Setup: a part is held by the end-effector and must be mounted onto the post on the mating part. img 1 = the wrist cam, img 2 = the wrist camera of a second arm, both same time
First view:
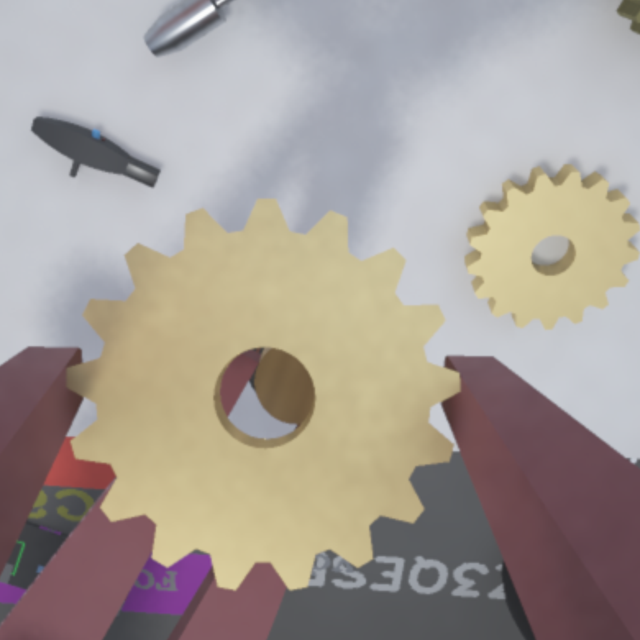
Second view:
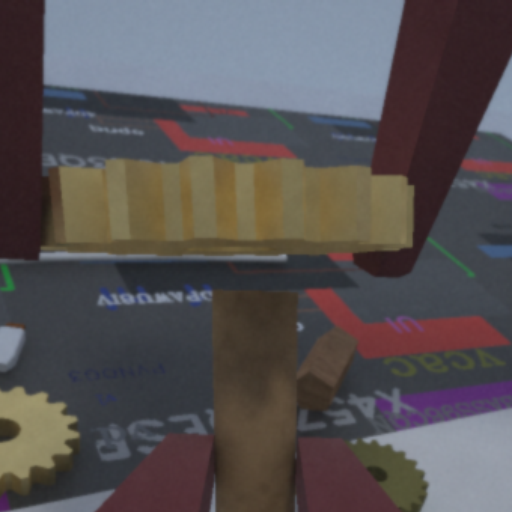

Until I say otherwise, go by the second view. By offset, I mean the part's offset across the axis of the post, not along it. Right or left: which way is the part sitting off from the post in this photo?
left
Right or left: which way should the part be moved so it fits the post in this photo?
right
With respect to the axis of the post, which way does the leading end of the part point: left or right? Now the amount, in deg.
2° right
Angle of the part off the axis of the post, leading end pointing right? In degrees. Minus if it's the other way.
2
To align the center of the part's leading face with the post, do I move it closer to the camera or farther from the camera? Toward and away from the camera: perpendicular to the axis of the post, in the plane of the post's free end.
farther
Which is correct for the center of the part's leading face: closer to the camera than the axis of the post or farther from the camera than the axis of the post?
closer
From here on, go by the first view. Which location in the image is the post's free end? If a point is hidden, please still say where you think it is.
(297, 382)
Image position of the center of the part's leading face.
(267, 392)
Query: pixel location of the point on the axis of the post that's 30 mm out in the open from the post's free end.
(304, 406)
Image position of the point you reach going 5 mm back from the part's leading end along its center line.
(265, 395)
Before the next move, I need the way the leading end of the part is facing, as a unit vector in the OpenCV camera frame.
[-0.04, -0.05, 1.00]
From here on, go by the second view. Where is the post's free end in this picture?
(255, 291)
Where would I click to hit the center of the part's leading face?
(230, 249)
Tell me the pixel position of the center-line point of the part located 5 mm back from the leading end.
(228, 214)
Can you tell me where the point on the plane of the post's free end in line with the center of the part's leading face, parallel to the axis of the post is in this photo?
(230, 290)
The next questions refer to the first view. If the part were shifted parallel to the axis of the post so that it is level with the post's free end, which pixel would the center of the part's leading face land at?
(267, 387)
